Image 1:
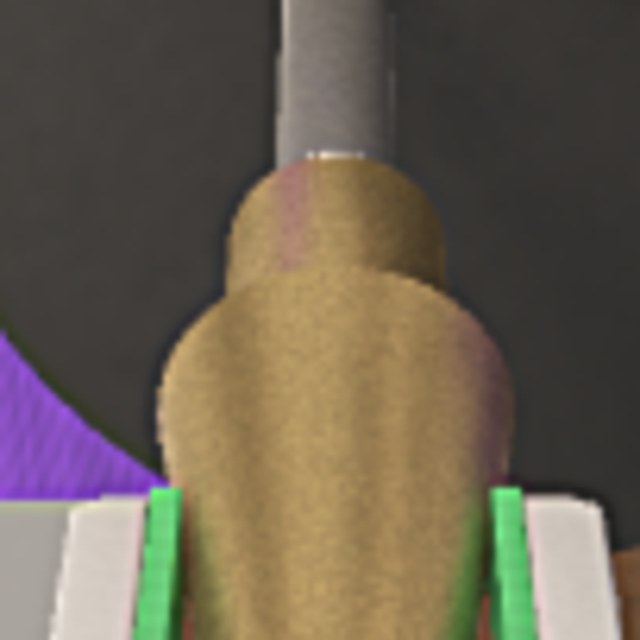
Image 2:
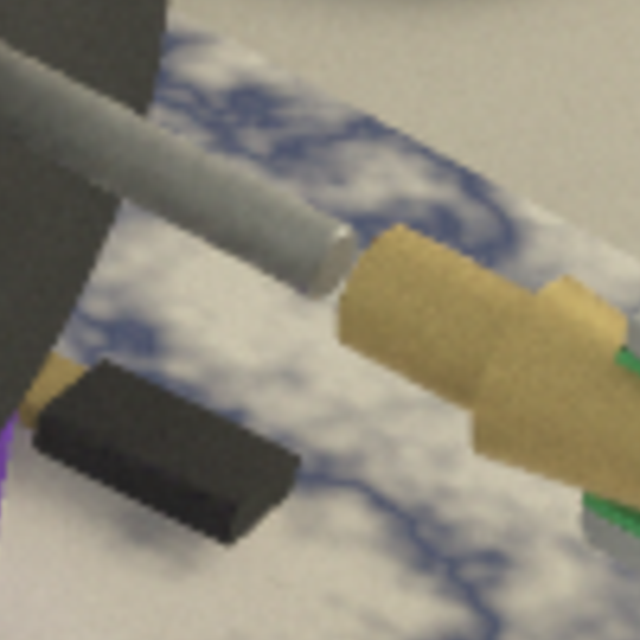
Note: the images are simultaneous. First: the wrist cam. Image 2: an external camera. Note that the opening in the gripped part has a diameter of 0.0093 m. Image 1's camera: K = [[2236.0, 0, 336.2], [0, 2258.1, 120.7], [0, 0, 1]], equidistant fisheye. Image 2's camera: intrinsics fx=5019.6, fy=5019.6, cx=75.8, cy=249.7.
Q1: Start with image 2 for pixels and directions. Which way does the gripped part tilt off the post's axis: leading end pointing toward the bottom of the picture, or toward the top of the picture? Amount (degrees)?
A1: 0.0°
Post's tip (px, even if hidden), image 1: [336, 212]
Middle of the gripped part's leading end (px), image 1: [336, 248]
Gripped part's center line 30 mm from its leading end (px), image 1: [336, 532]
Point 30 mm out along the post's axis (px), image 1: [336, 481]
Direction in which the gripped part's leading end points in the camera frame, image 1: [0.00, -0.46, 0.89]
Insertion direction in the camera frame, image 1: [0.00, -0.46, 0.89]
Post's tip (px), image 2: [336, 265]
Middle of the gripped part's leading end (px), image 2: [372, 285]
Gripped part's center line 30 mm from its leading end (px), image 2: [614, 413]
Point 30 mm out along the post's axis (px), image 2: [576, 393]
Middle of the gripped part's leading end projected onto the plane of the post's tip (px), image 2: [336, 265]
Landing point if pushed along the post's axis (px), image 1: [336, 212]
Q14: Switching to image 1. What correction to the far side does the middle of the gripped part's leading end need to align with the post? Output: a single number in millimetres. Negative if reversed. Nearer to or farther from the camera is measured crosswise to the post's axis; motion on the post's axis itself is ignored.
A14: 0.0
